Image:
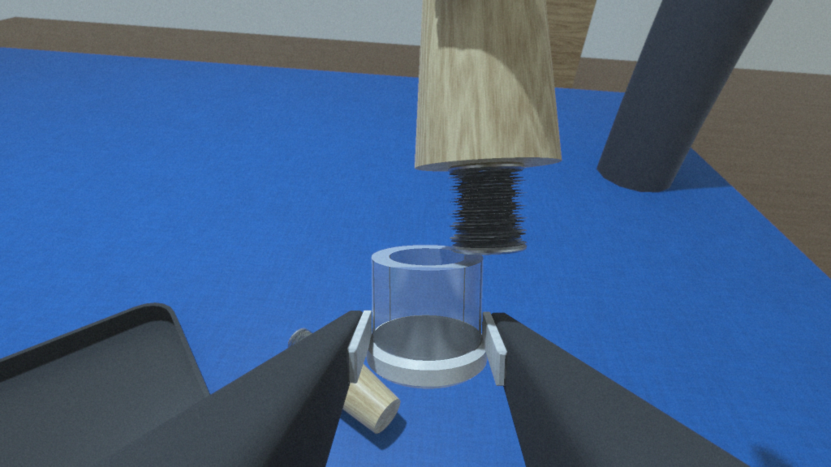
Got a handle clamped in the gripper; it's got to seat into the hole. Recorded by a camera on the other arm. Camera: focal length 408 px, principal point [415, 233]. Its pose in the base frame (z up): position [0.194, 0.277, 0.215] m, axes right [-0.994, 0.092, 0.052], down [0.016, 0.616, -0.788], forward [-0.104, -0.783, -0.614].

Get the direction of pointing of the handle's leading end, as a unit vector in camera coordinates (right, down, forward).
[0.04, 1.00, 0.08]
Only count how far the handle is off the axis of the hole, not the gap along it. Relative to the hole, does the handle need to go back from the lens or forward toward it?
Back from the lens, 3.1 mm.
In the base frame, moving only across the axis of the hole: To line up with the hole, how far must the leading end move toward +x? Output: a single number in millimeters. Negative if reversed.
+11.8
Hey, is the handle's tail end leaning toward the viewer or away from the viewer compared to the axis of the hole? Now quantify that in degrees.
5.1 degrees away
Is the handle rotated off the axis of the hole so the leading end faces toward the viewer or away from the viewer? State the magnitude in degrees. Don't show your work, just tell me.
5.1 degrees toward
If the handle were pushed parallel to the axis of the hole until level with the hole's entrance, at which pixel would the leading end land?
[487, 260]
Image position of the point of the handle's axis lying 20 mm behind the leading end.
[485, 151]
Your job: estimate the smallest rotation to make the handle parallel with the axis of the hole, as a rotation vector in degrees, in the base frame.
[-6, -2, -1]
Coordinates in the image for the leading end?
[488, 250]
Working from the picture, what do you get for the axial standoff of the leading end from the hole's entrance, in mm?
2.3
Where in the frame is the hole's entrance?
[427, 256]
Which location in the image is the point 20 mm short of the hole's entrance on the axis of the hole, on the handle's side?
[427, 162]
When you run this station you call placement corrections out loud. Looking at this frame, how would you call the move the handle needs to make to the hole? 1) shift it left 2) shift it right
1
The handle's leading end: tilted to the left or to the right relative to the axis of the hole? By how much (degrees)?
2.8 degrees right
